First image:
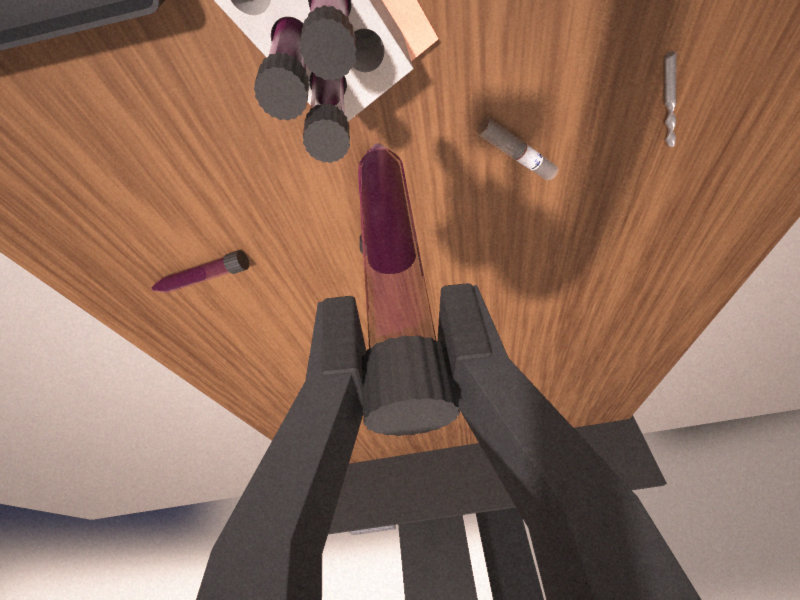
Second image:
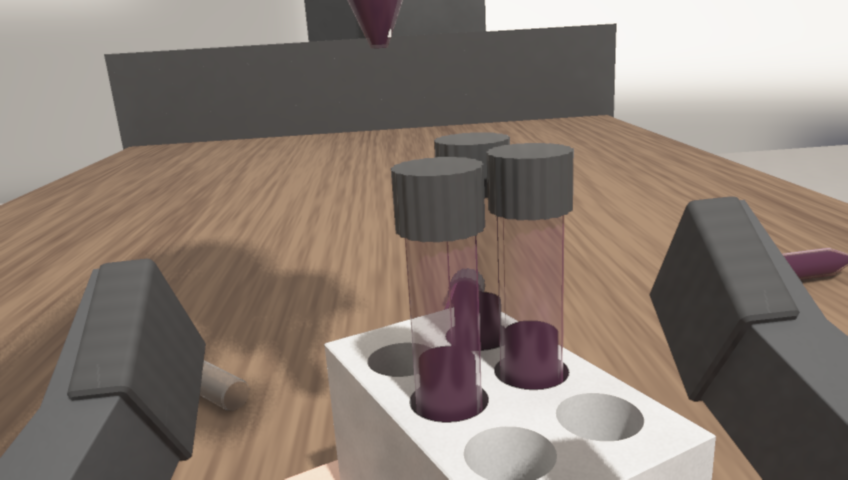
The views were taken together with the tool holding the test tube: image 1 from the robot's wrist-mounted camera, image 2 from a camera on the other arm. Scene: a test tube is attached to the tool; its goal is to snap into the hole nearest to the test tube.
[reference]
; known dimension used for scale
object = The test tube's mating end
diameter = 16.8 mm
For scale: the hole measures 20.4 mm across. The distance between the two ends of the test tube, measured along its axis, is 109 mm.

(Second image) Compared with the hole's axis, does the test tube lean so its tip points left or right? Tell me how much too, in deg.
0°
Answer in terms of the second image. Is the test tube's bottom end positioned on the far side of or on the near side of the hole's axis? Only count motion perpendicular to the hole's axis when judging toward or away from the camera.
Far side
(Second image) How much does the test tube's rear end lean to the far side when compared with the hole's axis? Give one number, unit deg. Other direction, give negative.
0
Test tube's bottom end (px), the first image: (378, 148)
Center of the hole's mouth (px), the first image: (365, 51)
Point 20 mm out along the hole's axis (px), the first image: (366, 66)
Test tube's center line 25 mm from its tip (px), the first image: (382, 186)
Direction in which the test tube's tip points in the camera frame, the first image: [-0.10, -0.78, 0.62]
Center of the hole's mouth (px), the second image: (402, 358)
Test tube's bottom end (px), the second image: (379, 48)
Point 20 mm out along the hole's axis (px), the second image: (397, 294)
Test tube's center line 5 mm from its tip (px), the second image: (377, 27)
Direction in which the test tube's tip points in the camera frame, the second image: [0.06, 0.95, 0.31]
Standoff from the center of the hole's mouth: 86 mm
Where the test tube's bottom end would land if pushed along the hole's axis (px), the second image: (402, 351)
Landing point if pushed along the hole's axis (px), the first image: (367, 60)
